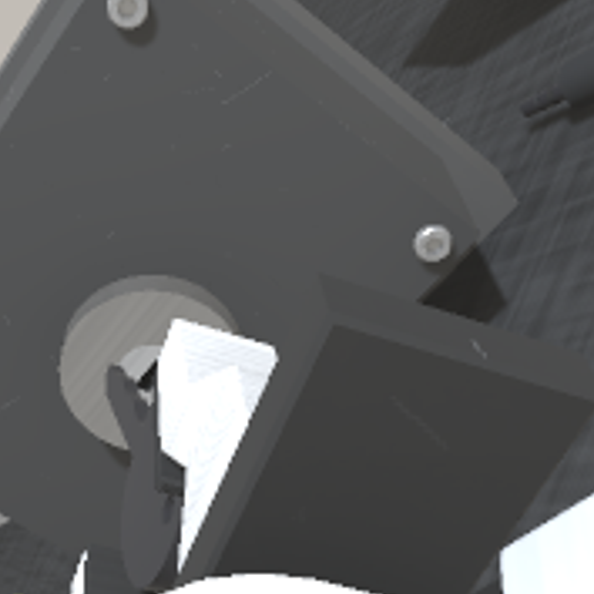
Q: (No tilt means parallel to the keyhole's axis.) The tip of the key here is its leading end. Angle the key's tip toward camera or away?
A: toward
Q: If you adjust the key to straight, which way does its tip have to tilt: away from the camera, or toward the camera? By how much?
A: Toward the camera, 11 degrees
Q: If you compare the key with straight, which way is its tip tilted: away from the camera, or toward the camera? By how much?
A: Away from the camera, 11 degrees
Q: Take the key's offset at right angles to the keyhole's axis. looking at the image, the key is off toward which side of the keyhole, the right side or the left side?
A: the left side
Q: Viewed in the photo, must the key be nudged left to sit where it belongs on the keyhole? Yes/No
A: No
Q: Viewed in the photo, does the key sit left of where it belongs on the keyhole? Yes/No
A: Yes
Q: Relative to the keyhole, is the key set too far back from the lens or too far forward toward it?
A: Too far forward toward the lens, 6 mm.
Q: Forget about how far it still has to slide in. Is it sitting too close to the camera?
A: Yes
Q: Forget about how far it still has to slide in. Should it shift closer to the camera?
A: No
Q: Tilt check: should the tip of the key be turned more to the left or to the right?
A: right
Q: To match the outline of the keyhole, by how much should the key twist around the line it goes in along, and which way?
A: Clockwise, 18°.
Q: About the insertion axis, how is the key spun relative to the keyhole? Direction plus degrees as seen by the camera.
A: CCW 18°
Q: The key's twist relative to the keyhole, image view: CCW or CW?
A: CCW
